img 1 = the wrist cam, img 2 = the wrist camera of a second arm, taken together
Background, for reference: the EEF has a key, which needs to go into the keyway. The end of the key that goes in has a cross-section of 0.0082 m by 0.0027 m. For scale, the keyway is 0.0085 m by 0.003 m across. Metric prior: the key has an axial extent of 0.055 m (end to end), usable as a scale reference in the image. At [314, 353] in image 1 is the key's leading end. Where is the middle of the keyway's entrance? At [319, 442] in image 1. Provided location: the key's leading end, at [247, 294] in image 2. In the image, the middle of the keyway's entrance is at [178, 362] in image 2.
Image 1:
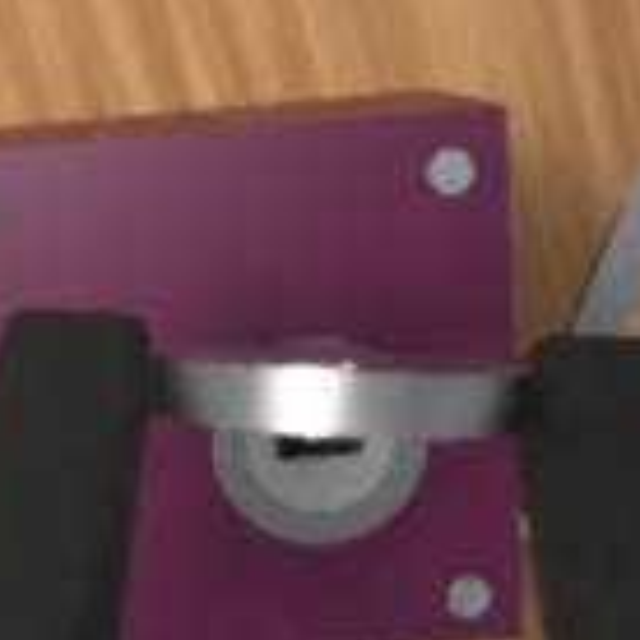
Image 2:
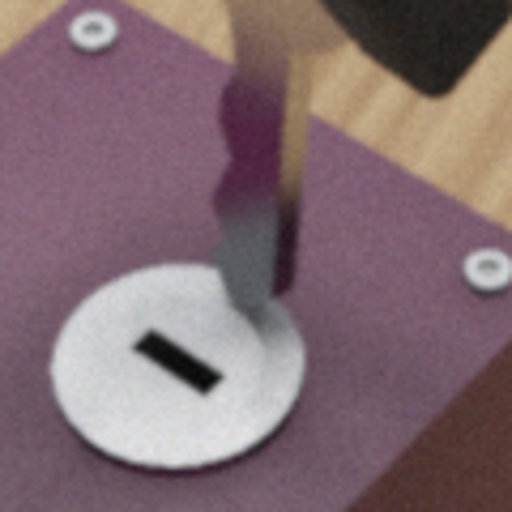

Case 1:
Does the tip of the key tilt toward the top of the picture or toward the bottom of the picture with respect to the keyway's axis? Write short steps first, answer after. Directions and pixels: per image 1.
Tip at [314, 353]
50 mm back along its center line: [342, 397]
If it were straight, that would be at [364, 524]
The difference has a component of 124.0 px toward the top of the picture
At about 15.79 px/mm, that's 124.0 / 15.79 = 7.9 mm
Its rear end leans asin(7.9 / 50) = 9° that way, so its tip points toward the bottom of the picture
So: down

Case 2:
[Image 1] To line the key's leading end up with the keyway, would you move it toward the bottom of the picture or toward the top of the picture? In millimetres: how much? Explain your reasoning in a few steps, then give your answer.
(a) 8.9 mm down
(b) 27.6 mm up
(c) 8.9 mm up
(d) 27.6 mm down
Tip at [314, 353], keyway at [319, 442]
Gap along the axis ≈ 0.4 mm
Pushed straight in, it lands at [314, 352]
Its miss has a component of 89.8 px toward the top of the picture
Scale that way ≈ 10.09 px/mm
Offset = 89.8 / 10.09 = 8.9 mm
So: a

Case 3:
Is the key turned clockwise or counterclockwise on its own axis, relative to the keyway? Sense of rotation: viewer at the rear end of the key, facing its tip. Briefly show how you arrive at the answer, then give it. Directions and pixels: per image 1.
Across its tip, its midline runs from [301, 353] to [327, 354]
Matched to the keyway, that would run from [301, 354] to [327, 352]
So it's rolled about 8° clockwise
So: clockwise

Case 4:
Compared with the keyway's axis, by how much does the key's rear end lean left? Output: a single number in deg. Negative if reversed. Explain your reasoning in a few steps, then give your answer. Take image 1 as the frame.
Tip at [314, 353]
50 mm back along its center line: [342, 397]
If it were straight, that would be at [364, 524]
The difference has a component of 23.9 px left
At about 16.55 px/mm, that's 23.9 / 16.55 = 1.4 mm
Its rear end leans asin(1.4 / 50) = 2° that way, so its tip points right
So: 2
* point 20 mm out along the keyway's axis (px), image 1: [335, 506]
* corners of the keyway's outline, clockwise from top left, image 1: [274, 431], [362, 423], [364, 453], [277, 461]
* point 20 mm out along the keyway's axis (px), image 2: [163, 208]
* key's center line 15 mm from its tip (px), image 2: [257, 162]
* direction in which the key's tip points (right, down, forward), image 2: [-0.07, 0.72, 0.69]
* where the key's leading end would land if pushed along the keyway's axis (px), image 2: [247, 297]

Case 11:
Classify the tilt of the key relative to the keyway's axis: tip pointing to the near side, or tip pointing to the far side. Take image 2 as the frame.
near side

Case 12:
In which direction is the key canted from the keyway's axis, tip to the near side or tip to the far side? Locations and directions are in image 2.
near side
